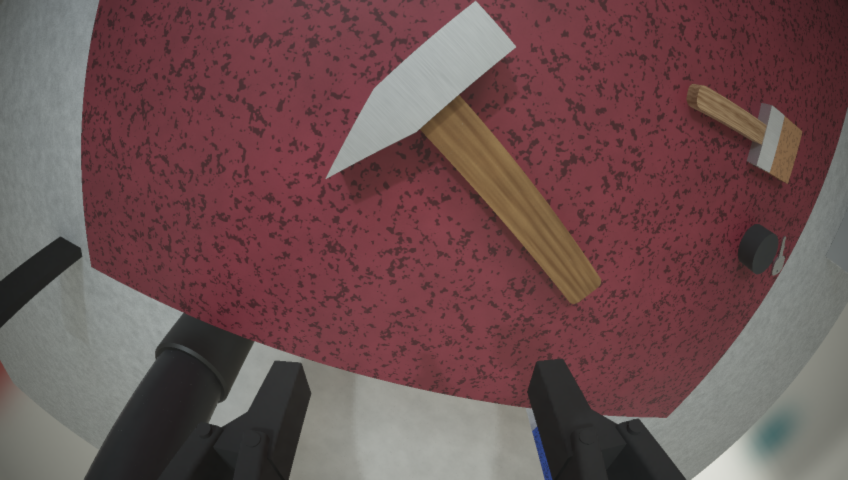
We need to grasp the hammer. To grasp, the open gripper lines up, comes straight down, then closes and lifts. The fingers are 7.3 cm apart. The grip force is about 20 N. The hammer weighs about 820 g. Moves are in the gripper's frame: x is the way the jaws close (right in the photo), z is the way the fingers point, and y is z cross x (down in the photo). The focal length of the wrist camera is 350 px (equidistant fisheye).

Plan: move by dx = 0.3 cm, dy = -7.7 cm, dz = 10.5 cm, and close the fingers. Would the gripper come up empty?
Yes.
